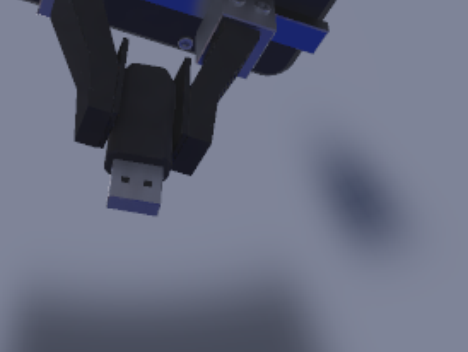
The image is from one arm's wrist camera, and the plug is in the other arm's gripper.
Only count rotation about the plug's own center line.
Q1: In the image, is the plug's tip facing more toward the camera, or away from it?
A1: Toward
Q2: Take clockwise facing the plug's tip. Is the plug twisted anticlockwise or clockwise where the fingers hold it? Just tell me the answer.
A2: Anticlockwise
